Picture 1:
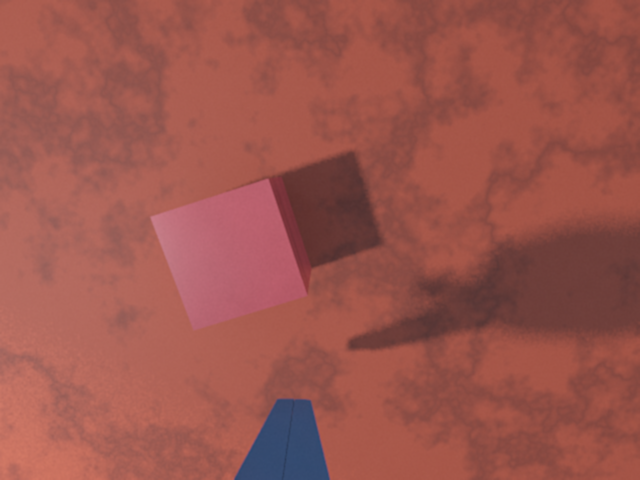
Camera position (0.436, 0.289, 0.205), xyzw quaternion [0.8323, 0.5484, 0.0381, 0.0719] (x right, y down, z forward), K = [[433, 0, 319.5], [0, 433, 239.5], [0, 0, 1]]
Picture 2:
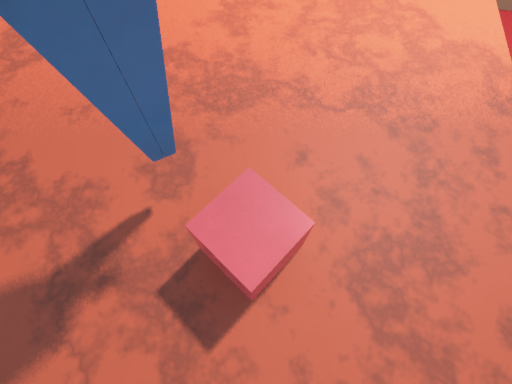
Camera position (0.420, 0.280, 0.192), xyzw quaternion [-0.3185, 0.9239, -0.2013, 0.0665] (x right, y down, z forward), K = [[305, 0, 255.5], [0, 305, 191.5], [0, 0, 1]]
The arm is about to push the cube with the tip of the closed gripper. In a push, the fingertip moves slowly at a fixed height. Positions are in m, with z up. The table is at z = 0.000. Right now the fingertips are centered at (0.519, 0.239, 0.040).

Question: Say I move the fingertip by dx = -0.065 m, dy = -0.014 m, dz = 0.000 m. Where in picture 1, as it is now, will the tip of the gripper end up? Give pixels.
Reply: (196, 276)

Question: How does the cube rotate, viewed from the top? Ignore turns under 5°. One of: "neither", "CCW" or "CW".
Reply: CW
